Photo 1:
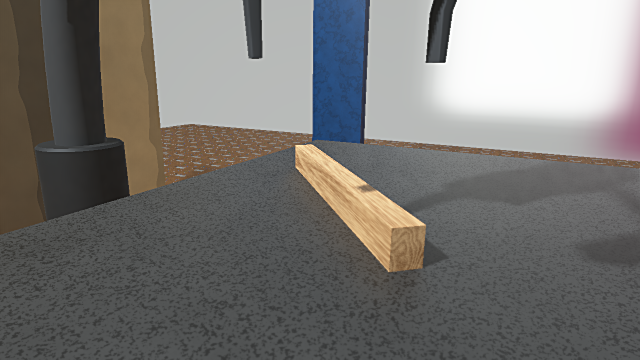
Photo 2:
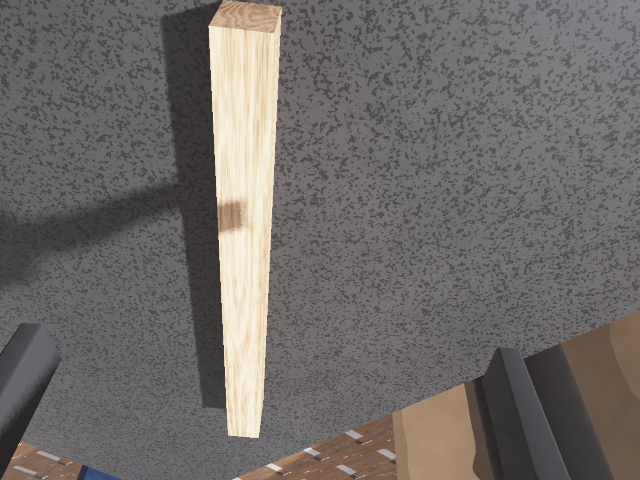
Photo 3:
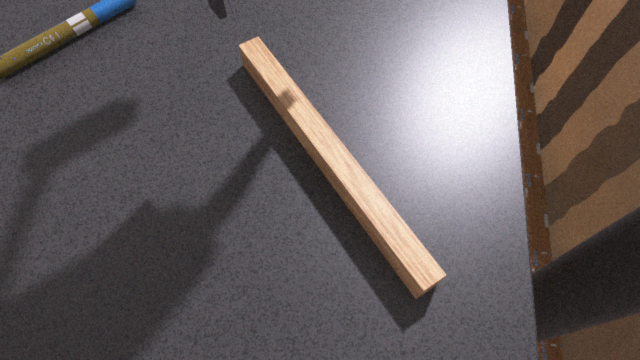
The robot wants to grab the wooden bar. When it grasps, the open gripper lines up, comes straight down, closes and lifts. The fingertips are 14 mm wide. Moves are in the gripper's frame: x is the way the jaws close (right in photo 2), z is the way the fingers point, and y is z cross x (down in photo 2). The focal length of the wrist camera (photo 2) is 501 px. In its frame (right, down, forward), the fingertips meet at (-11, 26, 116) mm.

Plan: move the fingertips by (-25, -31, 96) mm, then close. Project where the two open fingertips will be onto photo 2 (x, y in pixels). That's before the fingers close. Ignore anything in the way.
(73, 46) and (376, 61)

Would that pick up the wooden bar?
Yes.
